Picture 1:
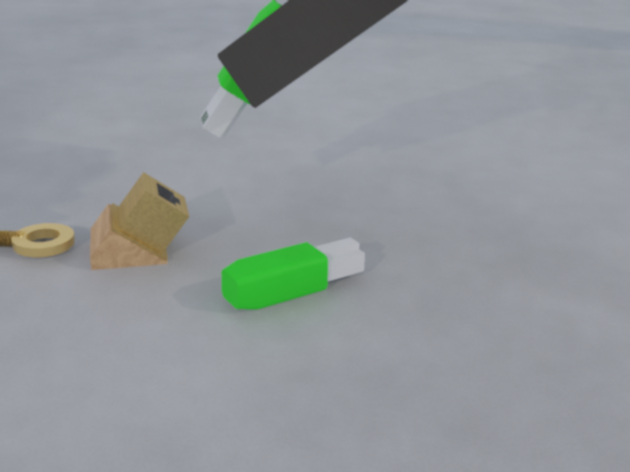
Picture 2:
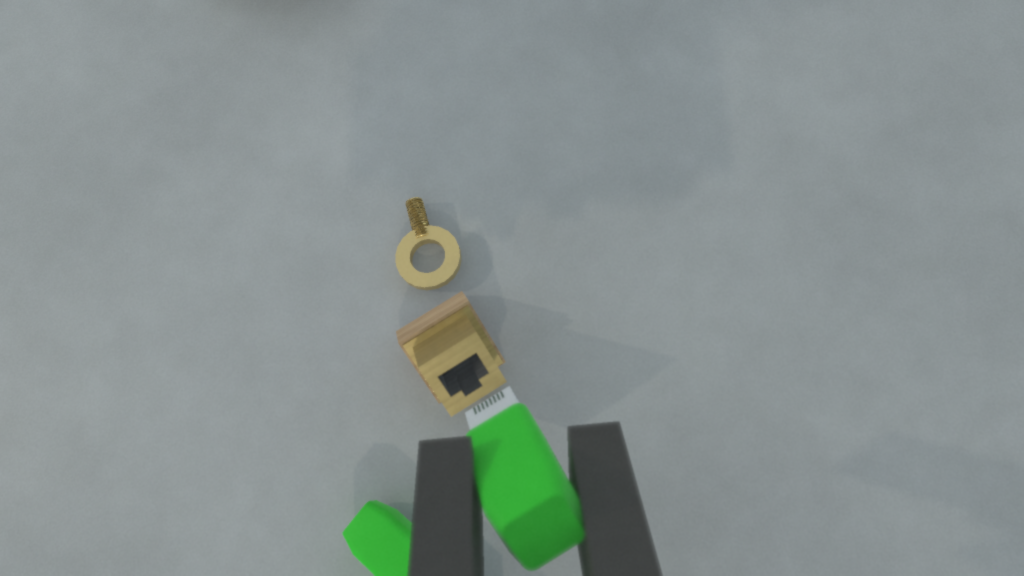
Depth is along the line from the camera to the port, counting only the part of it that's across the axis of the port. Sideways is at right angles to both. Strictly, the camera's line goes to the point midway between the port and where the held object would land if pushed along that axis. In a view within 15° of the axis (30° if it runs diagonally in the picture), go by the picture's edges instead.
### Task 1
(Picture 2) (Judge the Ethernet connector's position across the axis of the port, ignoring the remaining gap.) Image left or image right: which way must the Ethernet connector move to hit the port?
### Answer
Image left
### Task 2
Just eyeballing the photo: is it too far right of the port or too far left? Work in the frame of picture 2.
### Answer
It's too far right.
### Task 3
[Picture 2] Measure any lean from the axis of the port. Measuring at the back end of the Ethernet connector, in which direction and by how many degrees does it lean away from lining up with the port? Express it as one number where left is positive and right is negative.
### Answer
+2°
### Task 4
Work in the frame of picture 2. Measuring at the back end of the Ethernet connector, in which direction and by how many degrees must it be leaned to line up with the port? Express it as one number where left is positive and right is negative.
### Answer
-2°
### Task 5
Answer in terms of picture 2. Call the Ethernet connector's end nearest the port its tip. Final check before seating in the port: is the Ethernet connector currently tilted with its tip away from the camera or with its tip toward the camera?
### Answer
It is tilted with its tip 3° away from the camera.
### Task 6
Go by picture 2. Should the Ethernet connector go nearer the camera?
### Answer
No
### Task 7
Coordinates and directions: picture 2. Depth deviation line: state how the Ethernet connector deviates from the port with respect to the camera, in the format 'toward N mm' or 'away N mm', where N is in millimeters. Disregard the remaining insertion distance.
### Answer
toward 1 mm
